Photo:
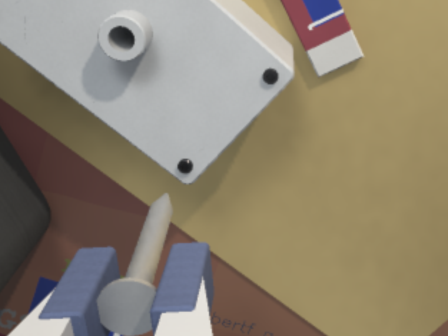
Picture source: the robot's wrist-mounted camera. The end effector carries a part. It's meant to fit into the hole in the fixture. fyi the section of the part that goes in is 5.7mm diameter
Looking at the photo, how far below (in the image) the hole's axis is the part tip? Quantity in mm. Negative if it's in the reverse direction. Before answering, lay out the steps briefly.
Tip at (166, 194), hole at (121, 39)
Gap along the axis ≈ 9.3 mm
Pushed straight in, it lands at (172, 178)
Its miss has a component of 140.8 px down in the image
Scale that way ≈ 3.52 px/mm
Offset = 140.8 / 3.52 = 40.0 mm
Answer: +40.0
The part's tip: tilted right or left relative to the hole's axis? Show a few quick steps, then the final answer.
Tip at (166, 194)
30 mm back along its center line: (145, 259)
If it were straight, that would be at (139, 259)
The difference has a component of 6.6 px right
At about 4.69 px/mm, that's 6.6 / 4.69 = 1.4 mm
Its back end leans asin(1.4 / 30) = 3° that way, so its tip points left
Answer: Left
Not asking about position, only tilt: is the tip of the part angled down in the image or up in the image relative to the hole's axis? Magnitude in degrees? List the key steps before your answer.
Tip at (166, 194)
30 mm back along its center line: (145, 259)
If it were straight, that would be at (139, 259)
The difference has a component of 0.1 px up in the image
At about 4.0 px/mm, that's 0.1 / 4.0 = 0.0 mm
Its back end leans asin(0.0 / 30) = 0° that way
Answer: 0°
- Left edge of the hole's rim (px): (108, 39)
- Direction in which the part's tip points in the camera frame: [-0.10, -0.32, 0.94]
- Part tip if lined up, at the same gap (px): (111, 47)
